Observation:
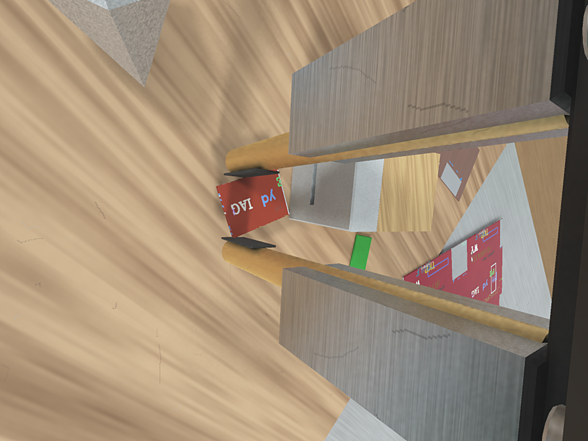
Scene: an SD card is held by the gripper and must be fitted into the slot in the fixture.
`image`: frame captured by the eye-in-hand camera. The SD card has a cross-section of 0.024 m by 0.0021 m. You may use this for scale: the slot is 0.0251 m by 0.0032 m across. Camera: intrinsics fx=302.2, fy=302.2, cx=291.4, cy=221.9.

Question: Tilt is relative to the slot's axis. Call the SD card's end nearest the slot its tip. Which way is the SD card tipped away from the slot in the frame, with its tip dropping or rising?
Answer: rising

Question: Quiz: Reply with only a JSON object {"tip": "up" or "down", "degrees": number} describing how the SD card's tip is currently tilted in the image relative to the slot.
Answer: {"tip": "up", "degrees": 20.6}

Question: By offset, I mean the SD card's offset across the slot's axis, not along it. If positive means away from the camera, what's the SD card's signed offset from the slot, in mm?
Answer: +7.2 mm

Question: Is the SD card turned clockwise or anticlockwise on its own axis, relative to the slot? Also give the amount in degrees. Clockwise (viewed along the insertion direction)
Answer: anticlockwise, 2.8°

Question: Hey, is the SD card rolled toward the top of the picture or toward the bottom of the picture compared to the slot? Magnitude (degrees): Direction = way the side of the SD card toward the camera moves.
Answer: up, 2.8°

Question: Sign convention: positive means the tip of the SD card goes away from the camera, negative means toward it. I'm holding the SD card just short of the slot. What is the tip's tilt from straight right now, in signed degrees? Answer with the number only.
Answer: 3.5

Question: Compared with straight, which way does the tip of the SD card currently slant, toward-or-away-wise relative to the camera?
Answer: Away from the camera
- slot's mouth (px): (313, 179)
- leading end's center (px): (282, 191)
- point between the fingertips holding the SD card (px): (233, 206)
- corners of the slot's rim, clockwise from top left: (314, 154), (318, 153), (313, 205), (309, 204)
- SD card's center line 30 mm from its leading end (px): (228, 211)
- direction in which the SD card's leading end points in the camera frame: [0.77, -0.34, 0.53]
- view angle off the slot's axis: 52.0°

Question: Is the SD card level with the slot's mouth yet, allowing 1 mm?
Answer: no
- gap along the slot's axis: 0.0131 m
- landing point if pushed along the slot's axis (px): (303, 193)
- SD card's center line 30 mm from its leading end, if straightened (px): (224, 186)
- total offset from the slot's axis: 0.0102 m
